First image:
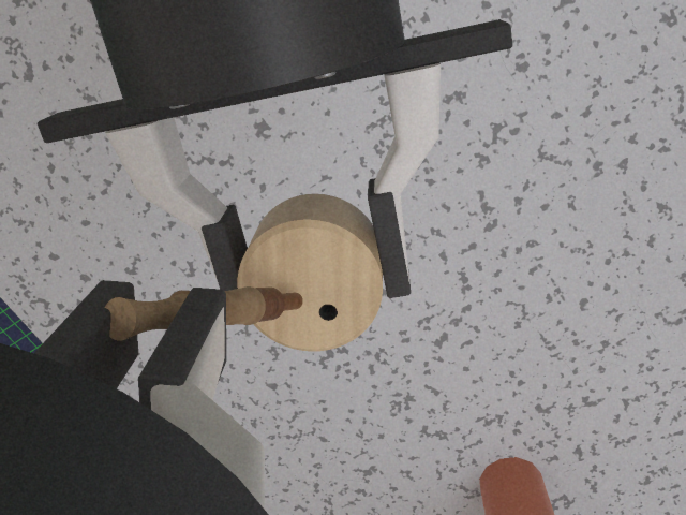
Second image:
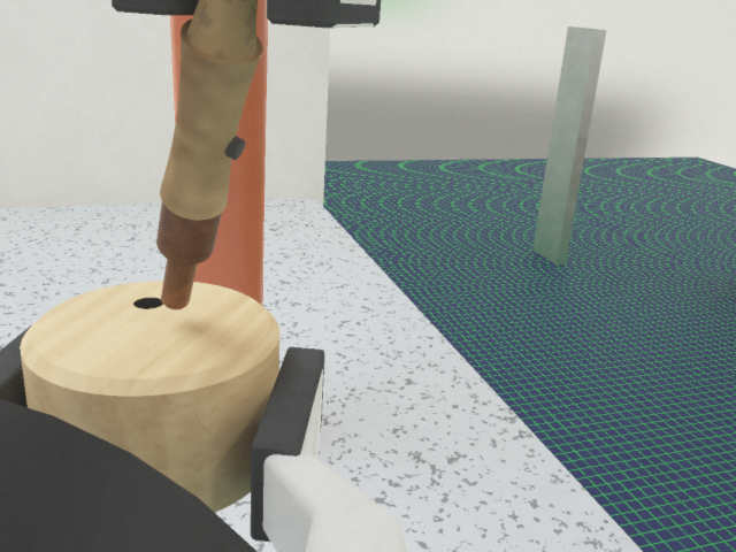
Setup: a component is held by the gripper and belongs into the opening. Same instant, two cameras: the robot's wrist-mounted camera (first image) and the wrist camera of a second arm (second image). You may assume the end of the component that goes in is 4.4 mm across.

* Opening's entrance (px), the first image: [328, 312]
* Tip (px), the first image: [295, 300]
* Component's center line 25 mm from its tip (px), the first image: [244, 306]
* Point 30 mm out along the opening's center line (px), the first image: [318, 373]
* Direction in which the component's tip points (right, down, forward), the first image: [0.40, 0.01, 0.92]
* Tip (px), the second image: [175, 299]
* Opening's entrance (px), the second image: [148, 303]
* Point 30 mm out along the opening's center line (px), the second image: [139, 124]
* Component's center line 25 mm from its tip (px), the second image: [195, 186]
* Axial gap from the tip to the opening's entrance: 4.3 mm
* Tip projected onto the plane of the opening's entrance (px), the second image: [176, 323]
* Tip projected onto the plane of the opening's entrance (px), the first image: [297, 293]

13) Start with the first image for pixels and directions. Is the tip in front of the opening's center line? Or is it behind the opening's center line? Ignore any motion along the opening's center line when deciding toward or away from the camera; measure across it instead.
In front

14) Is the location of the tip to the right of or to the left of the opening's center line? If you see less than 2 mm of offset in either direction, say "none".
Left

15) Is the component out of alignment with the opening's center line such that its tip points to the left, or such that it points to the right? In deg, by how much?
Right, 25.2°

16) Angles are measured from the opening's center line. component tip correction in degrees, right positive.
-25.2

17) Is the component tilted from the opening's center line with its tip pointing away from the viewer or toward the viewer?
Away

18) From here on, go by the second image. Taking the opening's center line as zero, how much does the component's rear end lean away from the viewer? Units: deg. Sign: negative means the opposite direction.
-30.3

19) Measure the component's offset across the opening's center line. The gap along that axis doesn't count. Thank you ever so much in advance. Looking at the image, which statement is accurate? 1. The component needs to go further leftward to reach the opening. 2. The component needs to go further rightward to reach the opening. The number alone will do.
1

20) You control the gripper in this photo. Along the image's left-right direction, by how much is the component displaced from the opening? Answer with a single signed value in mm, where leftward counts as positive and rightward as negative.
-4.2 mm
